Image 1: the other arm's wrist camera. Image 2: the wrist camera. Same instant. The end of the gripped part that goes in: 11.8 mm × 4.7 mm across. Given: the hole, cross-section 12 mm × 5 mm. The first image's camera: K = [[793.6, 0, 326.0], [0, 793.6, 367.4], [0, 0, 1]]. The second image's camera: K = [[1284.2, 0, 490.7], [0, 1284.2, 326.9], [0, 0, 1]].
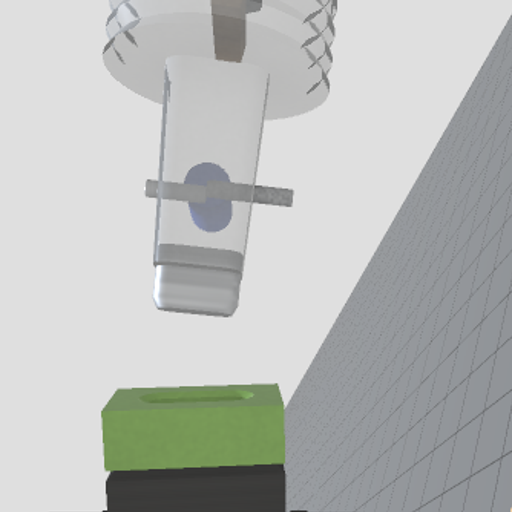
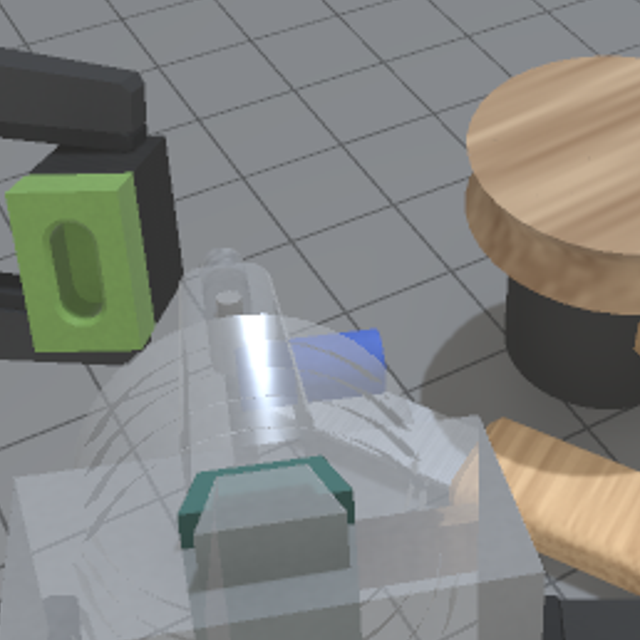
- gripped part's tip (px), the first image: (194, 312)
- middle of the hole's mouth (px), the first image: (196, 396)
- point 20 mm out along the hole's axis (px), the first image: (189, 222)
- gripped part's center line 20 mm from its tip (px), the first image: (208, 171)
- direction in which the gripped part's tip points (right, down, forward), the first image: [-0.09, 0.99, -0.09]
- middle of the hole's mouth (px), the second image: (74, 273)
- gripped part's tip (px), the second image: (224, 289)
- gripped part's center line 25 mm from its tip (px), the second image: (243, 417)
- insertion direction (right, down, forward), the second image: [0.01, -0.41, 0.91]
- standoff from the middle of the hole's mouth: 8.0 mm
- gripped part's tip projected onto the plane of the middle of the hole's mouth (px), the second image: (238, 263)
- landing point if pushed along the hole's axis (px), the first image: (196, 369)
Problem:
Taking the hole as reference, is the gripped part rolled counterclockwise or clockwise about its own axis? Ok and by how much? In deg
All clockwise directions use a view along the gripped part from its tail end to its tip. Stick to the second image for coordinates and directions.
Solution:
1 degree clockwise
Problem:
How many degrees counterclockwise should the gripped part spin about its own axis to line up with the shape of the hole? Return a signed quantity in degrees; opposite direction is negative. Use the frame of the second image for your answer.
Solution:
+1
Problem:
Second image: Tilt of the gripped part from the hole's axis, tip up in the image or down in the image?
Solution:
up
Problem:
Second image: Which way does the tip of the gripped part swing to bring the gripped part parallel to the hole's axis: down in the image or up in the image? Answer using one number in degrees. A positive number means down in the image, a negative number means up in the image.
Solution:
+7
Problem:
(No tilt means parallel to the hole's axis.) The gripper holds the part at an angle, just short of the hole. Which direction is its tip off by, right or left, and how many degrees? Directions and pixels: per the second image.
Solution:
Left, 14 degrees
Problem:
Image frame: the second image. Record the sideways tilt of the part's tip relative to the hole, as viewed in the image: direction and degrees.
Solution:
Left, 14°
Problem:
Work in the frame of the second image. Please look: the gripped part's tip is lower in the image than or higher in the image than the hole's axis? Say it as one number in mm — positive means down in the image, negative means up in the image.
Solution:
-1.3
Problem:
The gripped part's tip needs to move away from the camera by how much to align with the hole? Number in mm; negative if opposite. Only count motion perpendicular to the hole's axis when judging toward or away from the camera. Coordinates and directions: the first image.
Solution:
-19.0
